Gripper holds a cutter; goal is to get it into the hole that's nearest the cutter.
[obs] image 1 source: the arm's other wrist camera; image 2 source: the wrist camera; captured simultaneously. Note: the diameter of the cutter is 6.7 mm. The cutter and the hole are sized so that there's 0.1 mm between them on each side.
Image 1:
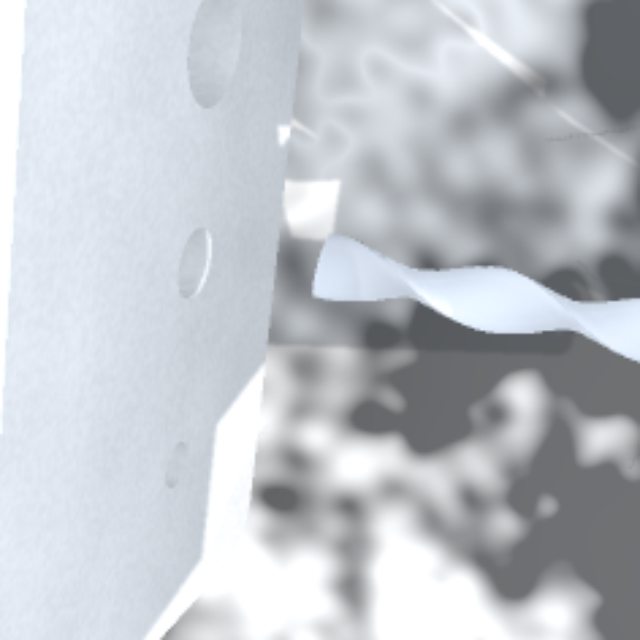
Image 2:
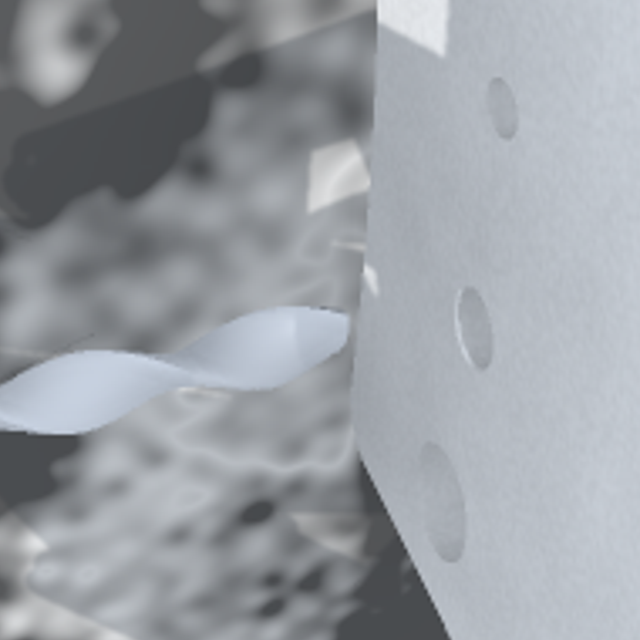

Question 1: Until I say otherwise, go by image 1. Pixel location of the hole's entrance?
[195, 264]
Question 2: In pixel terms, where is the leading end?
[322, 265]
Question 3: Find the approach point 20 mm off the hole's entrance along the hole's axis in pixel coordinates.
[397, 303]
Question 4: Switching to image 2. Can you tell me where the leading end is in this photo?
[338, 331]
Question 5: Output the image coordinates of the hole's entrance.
[473, 328]
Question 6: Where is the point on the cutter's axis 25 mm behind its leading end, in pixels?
[59, 396]
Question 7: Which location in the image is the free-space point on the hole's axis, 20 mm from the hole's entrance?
[257, 383]
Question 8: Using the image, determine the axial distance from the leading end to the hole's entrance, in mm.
11 mm
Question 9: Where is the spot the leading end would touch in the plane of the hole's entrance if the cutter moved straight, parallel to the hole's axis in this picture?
[448, 302]
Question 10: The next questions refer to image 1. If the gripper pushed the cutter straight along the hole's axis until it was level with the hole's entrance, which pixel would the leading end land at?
[216, 244]
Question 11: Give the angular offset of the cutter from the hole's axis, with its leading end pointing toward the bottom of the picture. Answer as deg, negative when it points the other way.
0
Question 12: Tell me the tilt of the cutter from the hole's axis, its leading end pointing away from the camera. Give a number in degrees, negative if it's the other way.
1
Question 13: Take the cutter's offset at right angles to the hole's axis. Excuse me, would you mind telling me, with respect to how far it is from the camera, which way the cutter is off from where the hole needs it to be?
Too far from the camera
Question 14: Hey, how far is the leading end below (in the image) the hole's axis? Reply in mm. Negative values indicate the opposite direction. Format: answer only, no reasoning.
-2
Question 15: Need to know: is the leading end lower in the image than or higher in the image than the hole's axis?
Higher
